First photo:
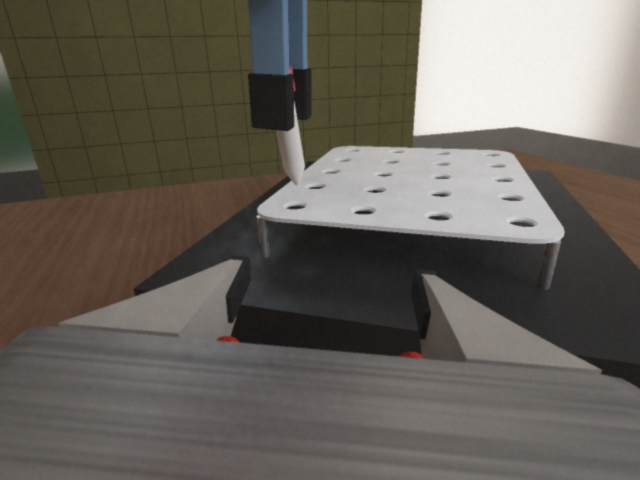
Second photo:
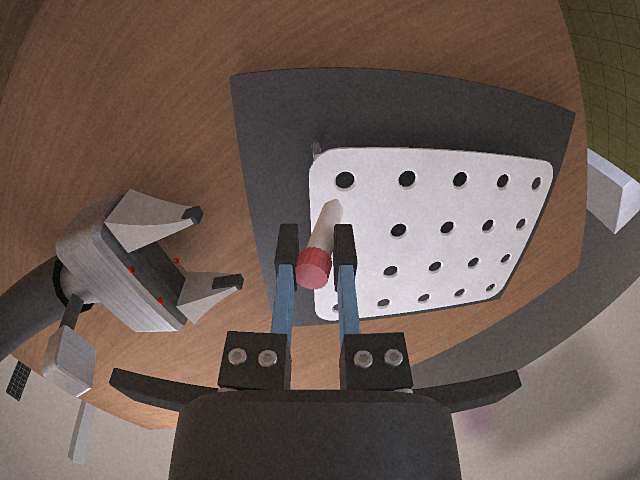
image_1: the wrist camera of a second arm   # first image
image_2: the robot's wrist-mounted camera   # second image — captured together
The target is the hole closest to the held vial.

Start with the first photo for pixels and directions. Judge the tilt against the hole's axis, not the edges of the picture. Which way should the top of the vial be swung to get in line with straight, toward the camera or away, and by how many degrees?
Away from the camera, 15.7°
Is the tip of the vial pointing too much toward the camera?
No
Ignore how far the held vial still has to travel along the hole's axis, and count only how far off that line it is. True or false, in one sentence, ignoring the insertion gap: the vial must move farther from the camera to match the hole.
True, it must move farther from the camera.
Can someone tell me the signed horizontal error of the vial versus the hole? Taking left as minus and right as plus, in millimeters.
+1.5 mm
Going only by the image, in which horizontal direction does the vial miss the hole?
Rightward
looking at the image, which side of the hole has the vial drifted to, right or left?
right
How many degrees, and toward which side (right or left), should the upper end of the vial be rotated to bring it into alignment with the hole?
6.4° to the right
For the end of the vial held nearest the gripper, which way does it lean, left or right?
left
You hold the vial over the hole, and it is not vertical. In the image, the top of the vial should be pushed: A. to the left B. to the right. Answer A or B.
B
